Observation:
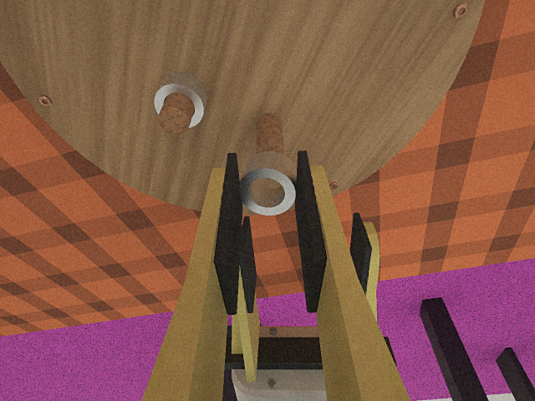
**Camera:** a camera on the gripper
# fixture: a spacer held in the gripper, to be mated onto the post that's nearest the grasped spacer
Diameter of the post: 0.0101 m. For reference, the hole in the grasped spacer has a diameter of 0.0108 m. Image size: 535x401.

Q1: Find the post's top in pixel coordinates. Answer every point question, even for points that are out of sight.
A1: [270, 154]

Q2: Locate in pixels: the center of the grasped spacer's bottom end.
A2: [270, 174]

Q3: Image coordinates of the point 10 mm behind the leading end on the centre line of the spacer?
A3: [266, 192]

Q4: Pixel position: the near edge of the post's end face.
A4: [269, 146]

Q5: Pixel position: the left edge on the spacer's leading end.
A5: [244, 173]

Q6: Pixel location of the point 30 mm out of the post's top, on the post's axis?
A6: [272, 217]

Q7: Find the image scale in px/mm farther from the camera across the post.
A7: 2.3

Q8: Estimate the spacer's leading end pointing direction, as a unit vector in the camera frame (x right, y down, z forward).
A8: [0.13, -0.60, 0.79]

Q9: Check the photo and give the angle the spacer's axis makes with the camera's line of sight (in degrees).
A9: 33 deg

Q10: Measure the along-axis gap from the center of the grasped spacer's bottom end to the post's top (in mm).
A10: 13.4 mm

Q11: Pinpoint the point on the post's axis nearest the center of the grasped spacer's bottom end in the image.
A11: [271, 178]

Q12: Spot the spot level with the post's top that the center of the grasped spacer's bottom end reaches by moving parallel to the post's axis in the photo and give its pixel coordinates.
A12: [269, 149]

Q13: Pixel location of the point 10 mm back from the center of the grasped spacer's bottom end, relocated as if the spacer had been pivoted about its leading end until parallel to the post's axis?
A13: [271, 196]

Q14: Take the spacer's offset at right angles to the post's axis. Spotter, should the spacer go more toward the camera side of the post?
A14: No

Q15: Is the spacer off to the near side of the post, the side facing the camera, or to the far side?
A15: near

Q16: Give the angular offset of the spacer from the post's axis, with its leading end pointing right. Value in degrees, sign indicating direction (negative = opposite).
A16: 8

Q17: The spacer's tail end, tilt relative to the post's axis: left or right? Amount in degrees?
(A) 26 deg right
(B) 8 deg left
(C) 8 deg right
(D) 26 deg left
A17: B

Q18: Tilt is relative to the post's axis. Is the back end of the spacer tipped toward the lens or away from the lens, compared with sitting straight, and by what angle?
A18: Toward the lens, 8°

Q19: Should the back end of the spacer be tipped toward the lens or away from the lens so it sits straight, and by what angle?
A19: Away from the lens, 8°
